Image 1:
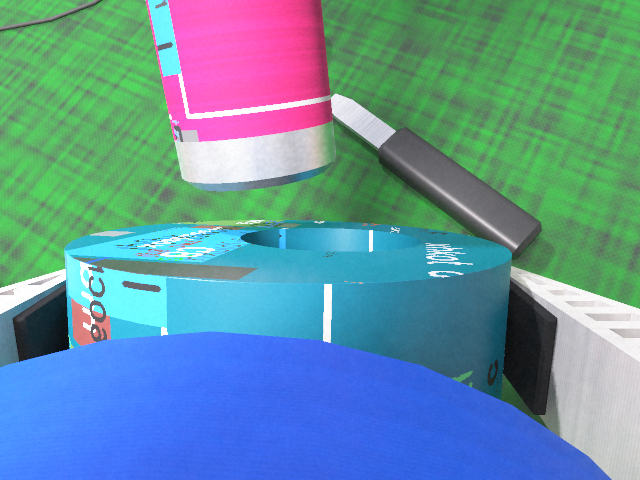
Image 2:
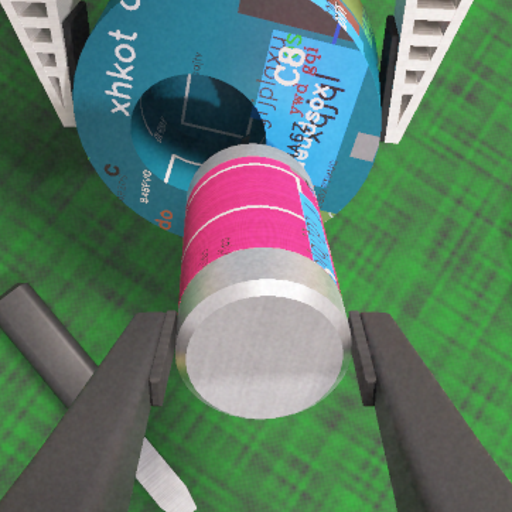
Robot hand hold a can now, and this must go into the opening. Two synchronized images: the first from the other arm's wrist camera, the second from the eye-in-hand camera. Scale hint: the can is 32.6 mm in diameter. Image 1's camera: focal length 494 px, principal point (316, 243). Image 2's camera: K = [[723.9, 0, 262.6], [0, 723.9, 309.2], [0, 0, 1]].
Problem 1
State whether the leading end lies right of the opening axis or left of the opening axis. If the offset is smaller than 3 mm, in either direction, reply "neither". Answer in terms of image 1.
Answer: Left
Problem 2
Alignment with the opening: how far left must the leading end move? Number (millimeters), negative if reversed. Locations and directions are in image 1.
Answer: -14.3
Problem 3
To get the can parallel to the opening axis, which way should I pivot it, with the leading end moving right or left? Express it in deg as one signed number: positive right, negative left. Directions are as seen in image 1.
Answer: -8
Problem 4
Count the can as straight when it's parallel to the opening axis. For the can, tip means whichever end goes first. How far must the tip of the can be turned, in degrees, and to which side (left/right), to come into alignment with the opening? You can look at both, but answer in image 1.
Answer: 8 degrees, left
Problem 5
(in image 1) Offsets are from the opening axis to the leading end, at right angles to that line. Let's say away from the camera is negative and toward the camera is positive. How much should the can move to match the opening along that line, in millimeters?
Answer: +10.7 mm
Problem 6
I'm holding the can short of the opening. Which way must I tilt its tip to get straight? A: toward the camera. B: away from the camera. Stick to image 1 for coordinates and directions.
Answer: A
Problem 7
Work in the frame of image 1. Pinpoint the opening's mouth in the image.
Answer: (330, 237)
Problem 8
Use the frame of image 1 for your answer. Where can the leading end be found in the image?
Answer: (261, 174)
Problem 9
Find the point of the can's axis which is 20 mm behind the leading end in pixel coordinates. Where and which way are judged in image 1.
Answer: (246, 76)
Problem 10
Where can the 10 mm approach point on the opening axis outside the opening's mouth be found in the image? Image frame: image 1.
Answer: (331, 186)
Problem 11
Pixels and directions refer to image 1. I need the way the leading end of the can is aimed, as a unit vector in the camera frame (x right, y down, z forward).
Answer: [0.11, 0.94, 0.32]
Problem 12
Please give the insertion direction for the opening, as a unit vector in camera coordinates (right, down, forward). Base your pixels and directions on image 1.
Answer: [-0.02, 0.99, 0.14]
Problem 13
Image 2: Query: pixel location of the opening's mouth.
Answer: (198, 137)
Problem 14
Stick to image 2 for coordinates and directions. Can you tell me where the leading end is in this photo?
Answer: (250, 201)
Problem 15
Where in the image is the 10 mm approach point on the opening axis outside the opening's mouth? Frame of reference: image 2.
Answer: (192, 159)
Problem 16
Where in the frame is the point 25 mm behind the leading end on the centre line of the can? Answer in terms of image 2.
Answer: (255, 250)
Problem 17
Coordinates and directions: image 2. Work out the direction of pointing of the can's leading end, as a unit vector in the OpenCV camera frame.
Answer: [-0.05, -0.57, 0.82]
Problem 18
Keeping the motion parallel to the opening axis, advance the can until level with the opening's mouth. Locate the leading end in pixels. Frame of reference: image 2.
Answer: (255, 174)
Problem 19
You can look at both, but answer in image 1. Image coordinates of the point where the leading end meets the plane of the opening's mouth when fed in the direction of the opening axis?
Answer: (261, 230)
